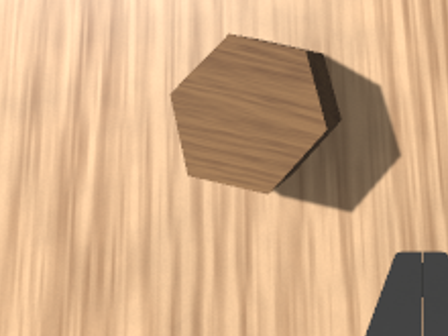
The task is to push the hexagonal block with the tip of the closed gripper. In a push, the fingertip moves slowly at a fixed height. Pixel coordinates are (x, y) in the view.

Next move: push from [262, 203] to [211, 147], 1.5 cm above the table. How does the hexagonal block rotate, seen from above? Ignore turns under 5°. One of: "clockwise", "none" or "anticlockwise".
clockwise
